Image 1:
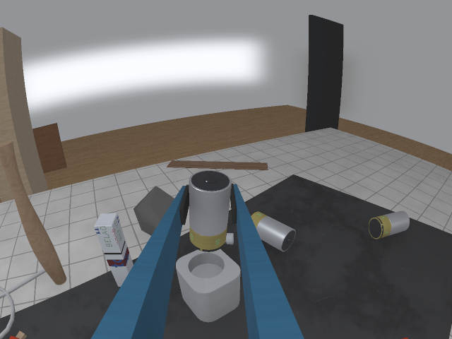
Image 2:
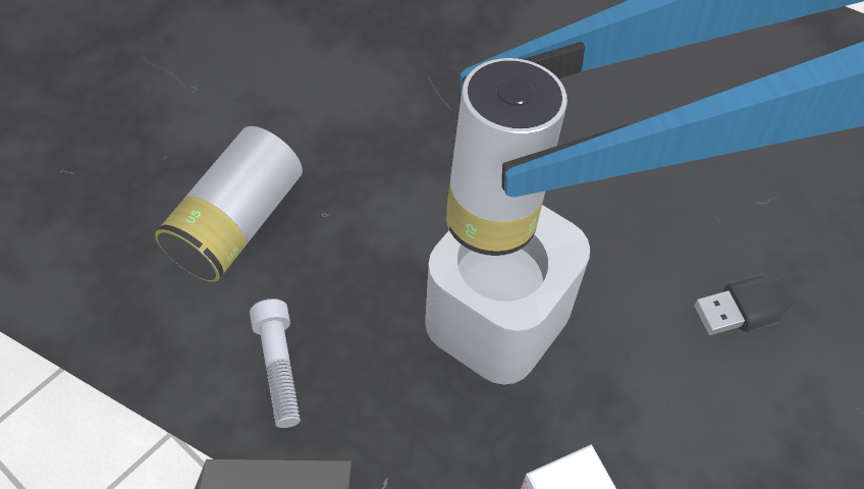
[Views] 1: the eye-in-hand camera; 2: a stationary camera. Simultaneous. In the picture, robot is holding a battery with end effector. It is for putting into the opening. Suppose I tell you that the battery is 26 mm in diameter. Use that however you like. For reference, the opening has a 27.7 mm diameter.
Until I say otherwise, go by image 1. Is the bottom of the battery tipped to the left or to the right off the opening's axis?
left
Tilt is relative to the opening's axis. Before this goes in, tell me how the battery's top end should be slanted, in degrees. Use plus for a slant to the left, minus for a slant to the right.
+4.8°
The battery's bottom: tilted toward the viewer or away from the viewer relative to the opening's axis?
away
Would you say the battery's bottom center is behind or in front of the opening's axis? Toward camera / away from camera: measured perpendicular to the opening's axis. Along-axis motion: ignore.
behind
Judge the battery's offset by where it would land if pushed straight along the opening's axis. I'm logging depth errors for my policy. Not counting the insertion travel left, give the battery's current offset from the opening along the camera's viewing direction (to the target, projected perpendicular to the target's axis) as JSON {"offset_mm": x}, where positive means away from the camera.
{"offset_mm": 4.6}
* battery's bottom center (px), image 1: (207, 239)
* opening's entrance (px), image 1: (206, 264)
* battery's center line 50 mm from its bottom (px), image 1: (210, 180)
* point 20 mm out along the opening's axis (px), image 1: (204, 245)
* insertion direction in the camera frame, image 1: [0.02, 0.91, 0.41]
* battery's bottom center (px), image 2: (491, 219)
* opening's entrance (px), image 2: (502, 260)
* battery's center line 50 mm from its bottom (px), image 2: (515, 93)
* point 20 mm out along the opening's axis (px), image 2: (509, 226)
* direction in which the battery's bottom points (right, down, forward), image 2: [-0.06, 0.61, 0.79]
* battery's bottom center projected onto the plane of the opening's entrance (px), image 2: (485, 258)
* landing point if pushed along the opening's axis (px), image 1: (209, 260)
